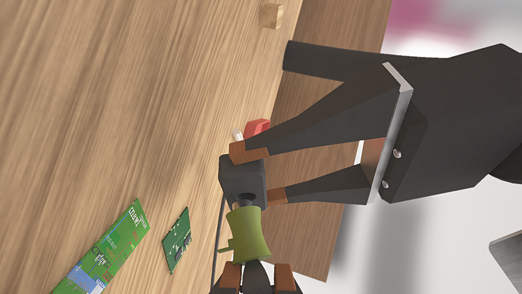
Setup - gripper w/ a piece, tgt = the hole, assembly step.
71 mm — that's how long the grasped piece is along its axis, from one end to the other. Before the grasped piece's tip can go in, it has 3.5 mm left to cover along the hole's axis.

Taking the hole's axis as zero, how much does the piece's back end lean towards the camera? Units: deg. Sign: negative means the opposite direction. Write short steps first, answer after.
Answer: Tip at x=241, y=203
30 mm back along its center line: x=251, y=254
If it were straight, that would be at x=243, y=254
The difference has a component of 1.0 px farther from the camera
At about 0.48 px/mm, that's 1.0 / 0.48 = 2.1 mm
Its back end leans asin(2.1 / 30) = 4° that way, so its tip points closer to the camera
Answer: -4
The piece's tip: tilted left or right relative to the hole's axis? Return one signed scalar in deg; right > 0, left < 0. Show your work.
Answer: Tip at x=241, y=203
30 mm back along its center line: x=251, y=254
If it were straight, that would be at x=243, y=254
The difference has a component of 8.0 px right
At about 1.82 px/mm, that's 8.0 / 1.82 = 4.4 mm
Its back end leans asin(4.4 / 30) = 8° that way, so its tip points left
Answer: -8
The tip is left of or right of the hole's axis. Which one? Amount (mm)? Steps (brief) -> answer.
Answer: Tip at x=241, y=203, hole at x=246, y=197
Gap along the axis ≈ 3.5 mm
Pushed straight in, it lands at x=241, y=198
Its miss has a component of 4.7 px left
Scale that way ≈ 1.56 px/mm
Offset = 4.7 / 1.56 = 3.0 mm
Answer: 3.0 mm left
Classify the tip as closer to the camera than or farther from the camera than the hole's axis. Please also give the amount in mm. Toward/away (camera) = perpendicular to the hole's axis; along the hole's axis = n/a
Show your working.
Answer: Tip at x=241, y=203, hole at x=246, y=197
Gap along the axis ≈ 3.5 mm
Pushed straight in, it lands at x=241, y=198
Its miss has a component of 0.3 px farther from the camera
Scale that way ≈ 0.72 px/mm
Offset = 0.3 / 0.72 = 0.4 mm
Answer: 0.4 mm farther
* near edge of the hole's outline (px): x=246, y=193
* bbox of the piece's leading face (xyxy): [232, 199, 250, 207]
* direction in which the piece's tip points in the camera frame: [-0.23, -0.79, 0.57]
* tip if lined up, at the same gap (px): x=246, y=202
